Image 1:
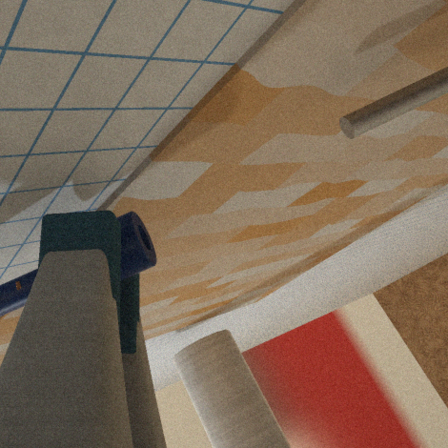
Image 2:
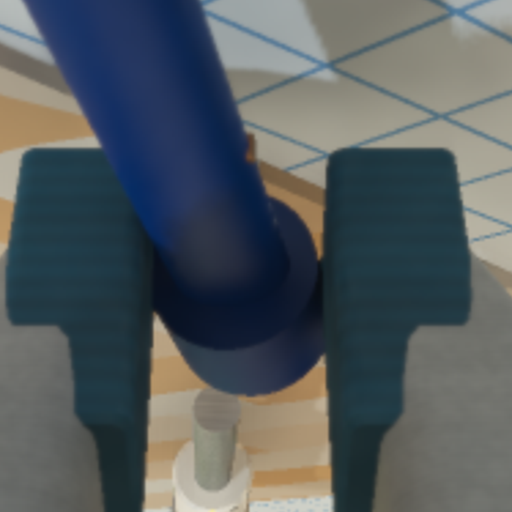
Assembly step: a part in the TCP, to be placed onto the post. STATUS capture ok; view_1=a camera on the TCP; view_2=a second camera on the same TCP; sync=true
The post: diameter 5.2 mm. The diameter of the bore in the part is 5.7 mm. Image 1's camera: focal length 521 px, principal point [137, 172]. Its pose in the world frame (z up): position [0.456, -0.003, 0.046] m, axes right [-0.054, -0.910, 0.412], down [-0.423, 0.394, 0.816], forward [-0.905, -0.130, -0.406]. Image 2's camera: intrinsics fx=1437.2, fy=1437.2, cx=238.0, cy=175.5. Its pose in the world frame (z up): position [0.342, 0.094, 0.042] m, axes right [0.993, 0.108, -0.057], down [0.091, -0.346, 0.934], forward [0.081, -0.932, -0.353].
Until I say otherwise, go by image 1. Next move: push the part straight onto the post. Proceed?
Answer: No. Swing the part's back end 13° to the near side, pivoting on its leading end. Move the part 2.3 mm toward the top of the picture and 3.2 mm to the far side. Then push it straight on.
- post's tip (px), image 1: [346, 128]
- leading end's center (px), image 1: [144, 237]
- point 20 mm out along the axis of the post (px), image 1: [265, 167]
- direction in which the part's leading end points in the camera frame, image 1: [0.89, -0.41, -0.17]
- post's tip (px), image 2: [217, 408]
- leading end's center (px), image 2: [254, 320]
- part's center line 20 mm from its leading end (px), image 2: [205, 209]
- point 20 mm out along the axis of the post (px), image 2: [219, 367]
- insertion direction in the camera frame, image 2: [-0.03, 0.35, 0.94]
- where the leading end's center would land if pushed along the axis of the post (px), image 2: [237, 439]
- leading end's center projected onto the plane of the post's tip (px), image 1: [358, 134]
